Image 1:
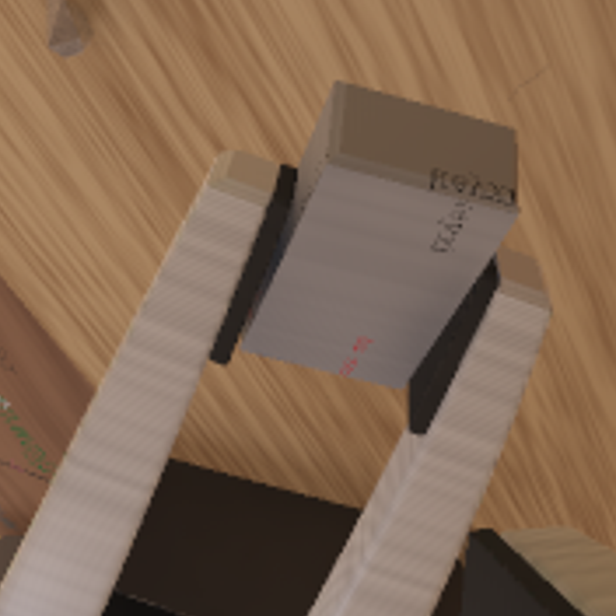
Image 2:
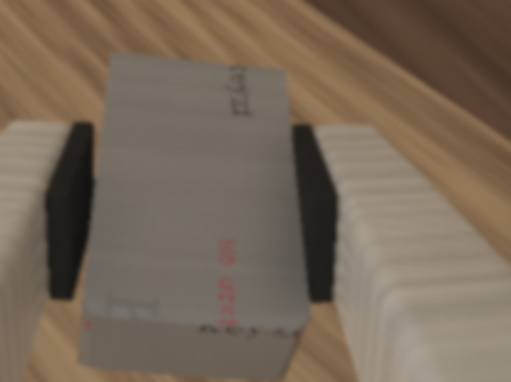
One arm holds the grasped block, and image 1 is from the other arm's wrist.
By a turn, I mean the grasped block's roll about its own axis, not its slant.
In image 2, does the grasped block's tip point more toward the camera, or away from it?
away
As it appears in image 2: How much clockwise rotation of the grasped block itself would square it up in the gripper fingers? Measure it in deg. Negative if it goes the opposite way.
-7.2
